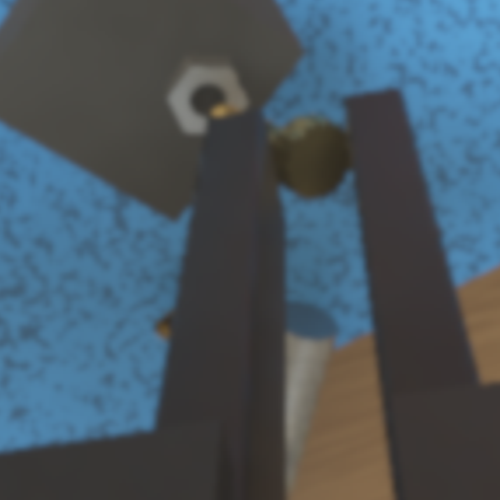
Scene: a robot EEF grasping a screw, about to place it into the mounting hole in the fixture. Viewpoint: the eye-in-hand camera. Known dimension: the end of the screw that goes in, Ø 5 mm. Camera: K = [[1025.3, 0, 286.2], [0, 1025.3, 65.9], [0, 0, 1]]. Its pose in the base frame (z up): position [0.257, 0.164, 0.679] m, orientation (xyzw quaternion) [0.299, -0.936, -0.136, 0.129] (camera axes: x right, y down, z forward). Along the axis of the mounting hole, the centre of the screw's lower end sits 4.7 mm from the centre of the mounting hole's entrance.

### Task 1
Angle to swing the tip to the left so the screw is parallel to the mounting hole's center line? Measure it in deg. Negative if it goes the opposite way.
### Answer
-25.8
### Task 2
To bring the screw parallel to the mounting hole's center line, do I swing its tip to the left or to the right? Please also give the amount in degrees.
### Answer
25.8° right
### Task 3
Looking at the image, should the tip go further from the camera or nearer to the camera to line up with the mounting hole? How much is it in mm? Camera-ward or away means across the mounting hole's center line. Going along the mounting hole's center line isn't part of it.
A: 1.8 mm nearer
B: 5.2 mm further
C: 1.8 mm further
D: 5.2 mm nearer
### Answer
A
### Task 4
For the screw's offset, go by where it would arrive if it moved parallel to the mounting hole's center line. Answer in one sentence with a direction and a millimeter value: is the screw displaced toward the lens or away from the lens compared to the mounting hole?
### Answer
It is displaced 1.8 mm away from the lens.
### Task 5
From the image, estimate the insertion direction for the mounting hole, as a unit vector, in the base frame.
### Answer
[0.00, 0.00, -1.00]
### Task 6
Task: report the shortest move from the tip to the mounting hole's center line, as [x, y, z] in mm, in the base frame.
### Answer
[2.5, 0.1, 0.0]
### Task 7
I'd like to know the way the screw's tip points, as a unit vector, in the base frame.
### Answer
[0.28, 0.33, -0.90]
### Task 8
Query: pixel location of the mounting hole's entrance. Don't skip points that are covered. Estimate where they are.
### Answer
[208, 100]
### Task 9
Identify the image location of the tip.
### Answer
[223, 118]
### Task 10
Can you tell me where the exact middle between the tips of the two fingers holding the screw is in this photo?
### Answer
[314, 162]
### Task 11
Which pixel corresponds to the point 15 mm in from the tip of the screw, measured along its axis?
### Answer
[272, 140]
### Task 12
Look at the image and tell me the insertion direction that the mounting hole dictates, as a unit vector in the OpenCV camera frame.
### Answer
[-0.16, -0.33, 0.93]
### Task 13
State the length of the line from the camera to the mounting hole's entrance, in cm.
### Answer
17.5 cm
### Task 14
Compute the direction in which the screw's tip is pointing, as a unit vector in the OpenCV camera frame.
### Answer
[-0.56, -0.18, 0.81]
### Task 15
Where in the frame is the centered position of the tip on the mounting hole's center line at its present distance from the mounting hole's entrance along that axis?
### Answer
[210, 110]
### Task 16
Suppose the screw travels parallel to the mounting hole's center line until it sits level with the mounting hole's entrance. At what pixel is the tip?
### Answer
[220, 107]
